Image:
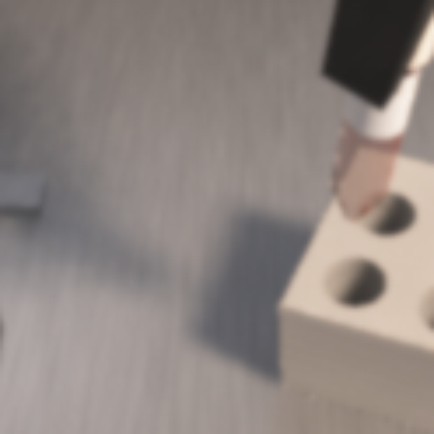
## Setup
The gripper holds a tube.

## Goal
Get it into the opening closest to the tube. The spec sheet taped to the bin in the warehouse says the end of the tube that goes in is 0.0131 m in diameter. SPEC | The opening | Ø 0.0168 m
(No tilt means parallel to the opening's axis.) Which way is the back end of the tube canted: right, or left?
It's canted right.
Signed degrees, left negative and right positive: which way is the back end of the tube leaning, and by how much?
+7°
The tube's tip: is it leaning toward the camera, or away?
away
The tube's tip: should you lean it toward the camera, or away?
toward
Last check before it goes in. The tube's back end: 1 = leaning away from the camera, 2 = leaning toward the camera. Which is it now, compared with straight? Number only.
2
